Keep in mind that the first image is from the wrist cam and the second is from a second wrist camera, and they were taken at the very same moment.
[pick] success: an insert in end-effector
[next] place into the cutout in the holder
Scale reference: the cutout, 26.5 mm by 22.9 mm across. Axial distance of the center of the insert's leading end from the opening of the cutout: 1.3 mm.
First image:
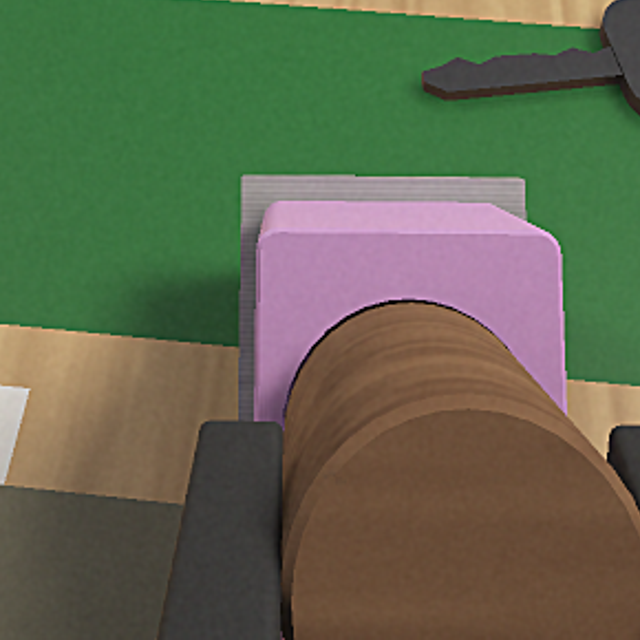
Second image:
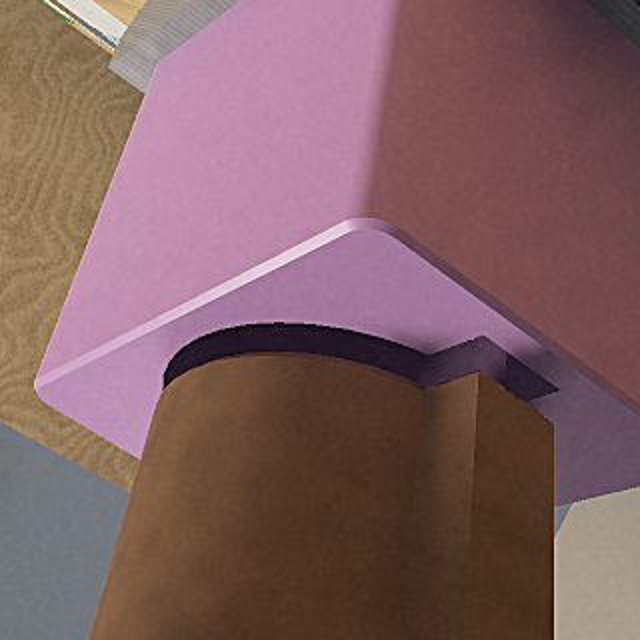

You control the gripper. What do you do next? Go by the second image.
It's lined up and straight, so slide it straight in.
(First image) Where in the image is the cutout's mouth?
(411,436)
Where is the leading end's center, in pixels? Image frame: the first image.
(412,438)
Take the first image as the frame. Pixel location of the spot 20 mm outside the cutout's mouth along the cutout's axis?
(438,512)
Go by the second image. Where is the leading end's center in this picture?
(332,447)
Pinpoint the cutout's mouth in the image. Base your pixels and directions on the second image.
(337,427)
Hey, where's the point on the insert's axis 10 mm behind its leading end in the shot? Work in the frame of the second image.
(304,625)
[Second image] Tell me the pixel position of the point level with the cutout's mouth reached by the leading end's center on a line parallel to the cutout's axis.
(335,427)
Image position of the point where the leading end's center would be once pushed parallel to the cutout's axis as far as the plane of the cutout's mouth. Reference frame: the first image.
(411,434)
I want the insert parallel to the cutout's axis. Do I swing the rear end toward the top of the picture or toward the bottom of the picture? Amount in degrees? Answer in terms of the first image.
0.0°
